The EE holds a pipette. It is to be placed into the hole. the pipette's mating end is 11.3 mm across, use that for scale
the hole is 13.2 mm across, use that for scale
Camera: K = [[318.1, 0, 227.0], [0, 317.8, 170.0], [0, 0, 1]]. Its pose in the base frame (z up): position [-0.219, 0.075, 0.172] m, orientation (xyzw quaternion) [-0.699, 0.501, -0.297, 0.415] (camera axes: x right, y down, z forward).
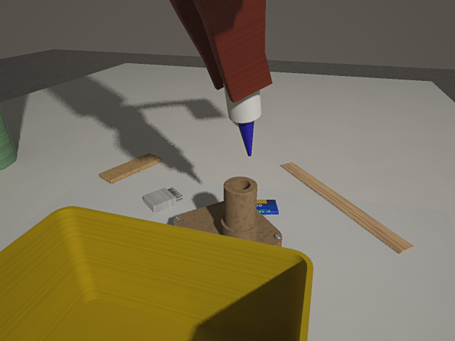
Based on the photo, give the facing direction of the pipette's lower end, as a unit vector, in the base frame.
[0.20, -0.07, -0.98]
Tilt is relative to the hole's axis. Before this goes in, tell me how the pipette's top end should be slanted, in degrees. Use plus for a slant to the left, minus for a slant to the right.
-7°
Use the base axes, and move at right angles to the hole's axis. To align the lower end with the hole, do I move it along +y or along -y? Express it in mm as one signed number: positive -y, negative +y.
-4.7
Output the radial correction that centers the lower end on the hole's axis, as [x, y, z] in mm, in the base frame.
[-3.4, 4.7, 0.0]
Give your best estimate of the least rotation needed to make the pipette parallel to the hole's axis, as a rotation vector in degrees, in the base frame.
[4, 12, 0]
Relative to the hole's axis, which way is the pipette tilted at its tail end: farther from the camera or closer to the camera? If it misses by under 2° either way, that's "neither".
Closer
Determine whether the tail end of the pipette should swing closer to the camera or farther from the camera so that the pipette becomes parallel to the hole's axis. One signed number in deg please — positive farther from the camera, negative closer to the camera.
10
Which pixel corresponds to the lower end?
(249, 155)
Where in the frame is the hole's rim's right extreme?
(250, 184)
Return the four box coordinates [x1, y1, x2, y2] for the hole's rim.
[230, 179, 250, 189]
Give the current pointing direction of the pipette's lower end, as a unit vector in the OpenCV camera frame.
[0.14, 0.78, 0.61]
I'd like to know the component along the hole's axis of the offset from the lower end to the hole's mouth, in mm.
20.7
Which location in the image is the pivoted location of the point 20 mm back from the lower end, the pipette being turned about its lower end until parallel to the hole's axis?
(250, 125)
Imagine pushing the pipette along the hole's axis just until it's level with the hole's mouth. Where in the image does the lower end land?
(248, 183)
